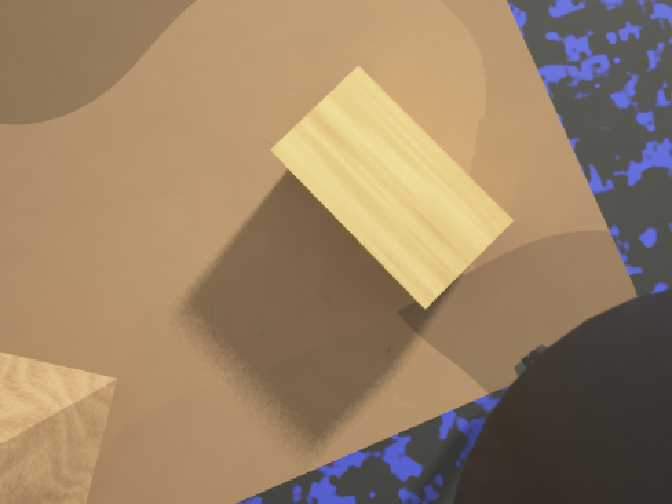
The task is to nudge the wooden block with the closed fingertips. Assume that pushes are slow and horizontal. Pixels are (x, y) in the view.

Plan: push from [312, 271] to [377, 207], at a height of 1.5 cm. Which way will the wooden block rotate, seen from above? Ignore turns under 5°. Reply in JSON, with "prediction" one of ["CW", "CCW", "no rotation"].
{"prediction": "no rotation"}
